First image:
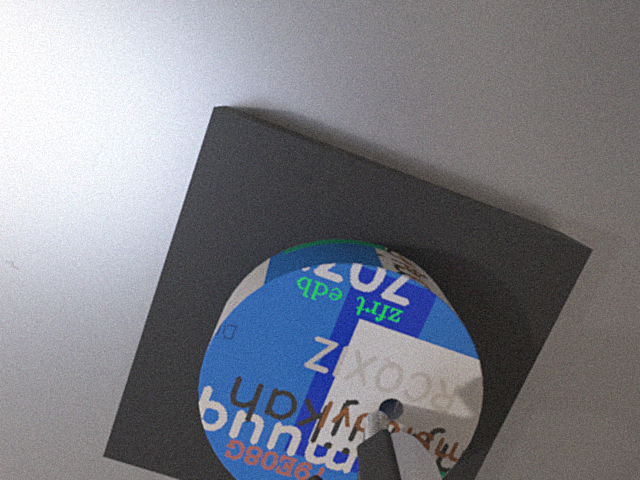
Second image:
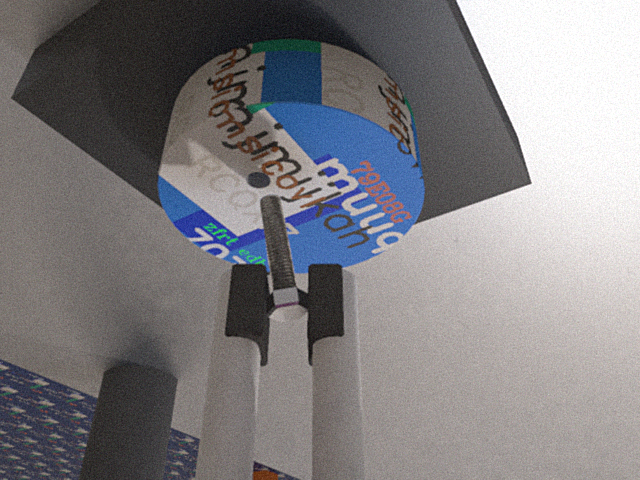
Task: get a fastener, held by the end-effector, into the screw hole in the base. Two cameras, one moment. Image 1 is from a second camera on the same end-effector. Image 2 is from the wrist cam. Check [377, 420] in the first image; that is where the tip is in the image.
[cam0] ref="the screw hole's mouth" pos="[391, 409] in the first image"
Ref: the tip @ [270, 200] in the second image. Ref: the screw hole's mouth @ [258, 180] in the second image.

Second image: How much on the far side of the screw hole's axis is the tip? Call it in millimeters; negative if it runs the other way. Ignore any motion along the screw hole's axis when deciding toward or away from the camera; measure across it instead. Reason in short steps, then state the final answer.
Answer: The second image: tip at [270, 200], screw hole at [258, 180]
The first image: tip at [377, 420], screw hole at [391, 409]
Let g be the gap along the axis, d the offset away from the second image's camera, and s the offset to the right in the second image
s ≈ 3.6 mm
In the second image it looks 5.0 mm out along the axis: 0.75 g + 0.66 d - 0.01 s = 5.0
In the first image it looks 1.7 mm out along the axis: 0.54 g - 0.81 d + 0.22 s = 1.7
Solving: g = 4.9 mm, d = 2.1 mm
Answer: 2.1
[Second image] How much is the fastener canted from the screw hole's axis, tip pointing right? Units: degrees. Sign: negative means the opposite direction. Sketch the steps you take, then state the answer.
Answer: Tip at [270, 200]
30 mm back along its center line: [287, 303]
If it were straight, that would be at [263, 301]
The difference has a component of 23.8 px right
At about 4.31 px/mm, that's 23.8 / 4.31 = 5.5 mm
Its rear end leans asin(5.5 / 30) = 11° that way, so its tip points left
Answer: -11
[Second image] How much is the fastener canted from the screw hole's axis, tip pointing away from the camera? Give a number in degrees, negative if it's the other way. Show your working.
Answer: If it were straight, the fastener would be seen about 51° from end-on
It's seen about 54° from end-on
Its rear end leans 54 - 51 = 3° farther from the camera, so its tip points closer to the camera
Answer: -3
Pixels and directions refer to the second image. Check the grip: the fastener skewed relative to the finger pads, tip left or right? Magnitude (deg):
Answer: left, 10°
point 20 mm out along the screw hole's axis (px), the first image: [403, 458]
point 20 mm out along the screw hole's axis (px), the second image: [253, 242]
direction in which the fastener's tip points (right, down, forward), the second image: [-0.18, -0.84, 0.51]
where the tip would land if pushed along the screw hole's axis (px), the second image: [271, 186]
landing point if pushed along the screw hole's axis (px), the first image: [375, 409]
